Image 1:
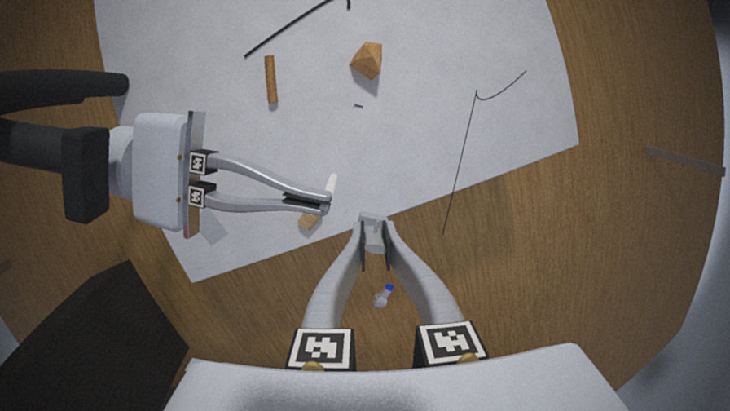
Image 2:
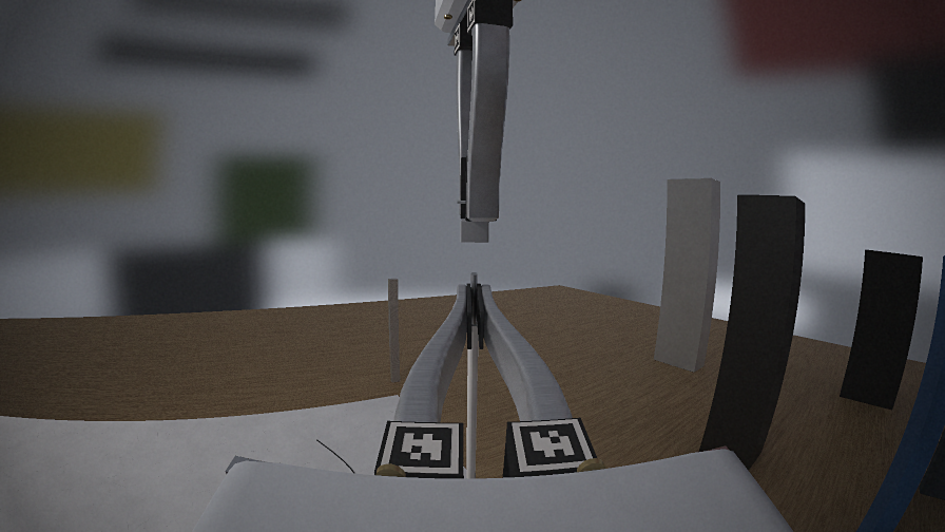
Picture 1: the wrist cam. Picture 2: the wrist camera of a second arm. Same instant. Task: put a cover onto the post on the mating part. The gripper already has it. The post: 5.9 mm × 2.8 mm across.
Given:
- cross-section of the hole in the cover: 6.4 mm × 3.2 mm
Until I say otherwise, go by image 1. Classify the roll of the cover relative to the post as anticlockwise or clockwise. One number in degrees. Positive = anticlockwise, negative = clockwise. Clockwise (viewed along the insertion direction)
1
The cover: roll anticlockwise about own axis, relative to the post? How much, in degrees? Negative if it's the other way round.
1
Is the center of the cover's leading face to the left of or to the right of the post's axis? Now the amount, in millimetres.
Right, 31 mm
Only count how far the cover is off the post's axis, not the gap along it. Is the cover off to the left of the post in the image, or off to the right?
It's off to the right.
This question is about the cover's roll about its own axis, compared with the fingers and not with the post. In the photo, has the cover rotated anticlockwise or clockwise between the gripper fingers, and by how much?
It has rotated 16° clockwise between the fingers.
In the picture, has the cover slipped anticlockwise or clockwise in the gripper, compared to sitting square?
clockwise
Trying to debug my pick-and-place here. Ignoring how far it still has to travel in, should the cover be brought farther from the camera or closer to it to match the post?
Closer
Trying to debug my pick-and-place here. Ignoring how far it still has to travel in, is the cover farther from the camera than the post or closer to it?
Farther
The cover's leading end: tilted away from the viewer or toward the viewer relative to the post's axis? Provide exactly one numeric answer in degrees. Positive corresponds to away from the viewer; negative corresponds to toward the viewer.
0
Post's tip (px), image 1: (323, 208)
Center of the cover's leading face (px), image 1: (371, 224)
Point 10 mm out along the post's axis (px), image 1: (322, 213)
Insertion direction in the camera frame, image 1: [-0.04, -0.28, 0.96]
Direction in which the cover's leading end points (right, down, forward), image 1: [-0.04, -0.28, 0.96]
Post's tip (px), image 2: (474, 273)
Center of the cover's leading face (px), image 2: (474, 240)
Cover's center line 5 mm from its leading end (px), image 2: (474, 231)
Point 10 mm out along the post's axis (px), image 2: (474, 251)
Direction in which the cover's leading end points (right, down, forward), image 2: [-0.01, 0.98, 0.17]
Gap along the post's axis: 12 mm
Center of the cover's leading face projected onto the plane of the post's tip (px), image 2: (474, 262)
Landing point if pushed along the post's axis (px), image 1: (370, 218)
